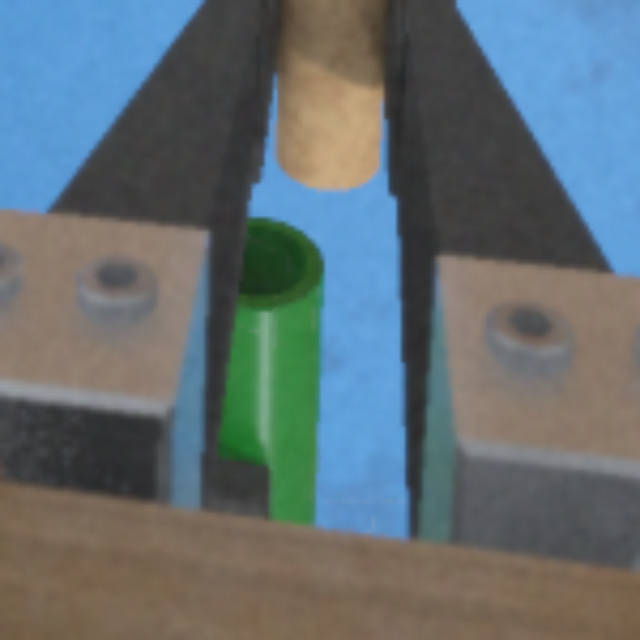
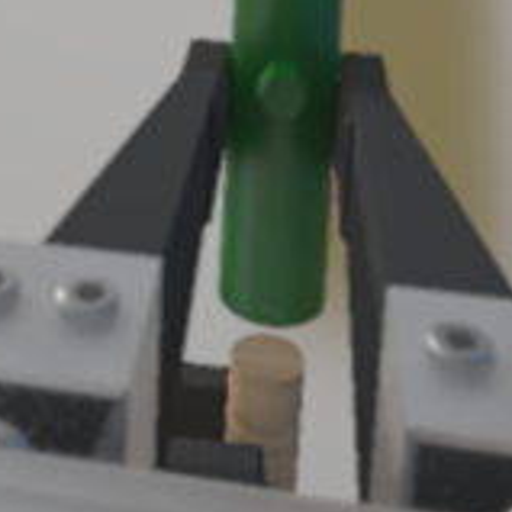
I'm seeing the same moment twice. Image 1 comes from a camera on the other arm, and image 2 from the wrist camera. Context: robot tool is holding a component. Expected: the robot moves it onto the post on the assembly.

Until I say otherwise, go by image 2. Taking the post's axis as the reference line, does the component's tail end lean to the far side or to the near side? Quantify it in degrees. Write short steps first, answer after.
Leading end at (271, 295)
50 mm back along its center line: (287, 9)
If it were straight, that would be at (288, 10)
The difference has a component of 0.7 px to the far side
At about 1.94 px/mm, that's 0.7 / 1.94 = 0.4 mm
Its tail end leans asin(0.4 / 50) = 0° that way
So: 0°

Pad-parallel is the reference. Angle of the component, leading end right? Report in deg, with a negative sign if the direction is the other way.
0

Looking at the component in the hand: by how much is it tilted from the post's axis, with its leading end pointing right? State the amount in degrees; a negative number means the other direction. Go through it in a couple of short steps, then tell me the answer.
Leading end at (271, 295)
50 mm back along its center line: (287, 9)
If it were straight, that would be at (288, 10)
The difference has a component of 0.3 px left
At about 6.34 px/mm, that's 0.3 / 6.34 = 0.0 mm
Its tail end leans asin(0.0 / 50) = 0° that way
So: 0

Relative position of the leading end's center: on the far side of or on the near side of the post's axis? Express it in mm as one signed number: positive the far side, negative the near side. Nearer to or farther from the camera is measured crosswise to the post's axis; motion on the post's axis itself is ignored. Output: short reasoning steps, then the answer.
Image 2: leading end at (271, 295), post at (267, 356)
Image 1: leading end at (257, 260), post at (327, 157)
Let g be the gap along the axis, d the offset away from image 2's camera, and s the offset to the right in image 2
s ≈ 0.0 mm
In image 2 it looks 9.3 mm out along the axis: 0.81 g + 0.58 d = 9.3
In image 1 it looks -8.8 mm across the axis (right is positive): 1.0 d + 0.07 s = -8.8
Solving: g = 17.8 mm, d = -8.8 mm
So: -8.8
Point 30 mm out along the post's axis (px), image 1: (320, 343)
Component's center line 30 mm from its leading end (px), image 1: (255, 434)
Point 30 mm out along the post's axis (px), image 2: (276, 202)
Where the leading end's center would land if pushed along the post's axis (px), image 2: (265, 390)
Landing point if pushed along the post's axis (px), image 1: (259, 148)
